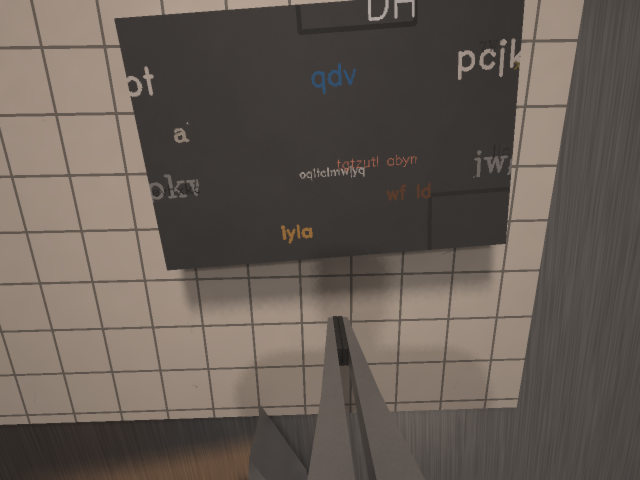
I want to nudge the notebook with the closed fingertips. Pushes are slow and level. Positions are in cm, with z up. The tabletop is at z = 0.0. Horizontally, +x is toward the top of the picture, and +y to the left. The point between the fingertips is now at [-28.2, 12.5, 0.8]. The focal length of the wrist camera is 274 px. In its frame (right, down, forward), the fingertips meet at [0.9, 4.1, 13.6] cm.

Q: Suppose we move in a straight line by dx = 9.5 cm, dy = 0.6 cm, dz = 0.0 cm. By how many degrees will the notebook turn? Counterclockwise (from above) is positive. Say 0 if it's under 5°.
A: 0
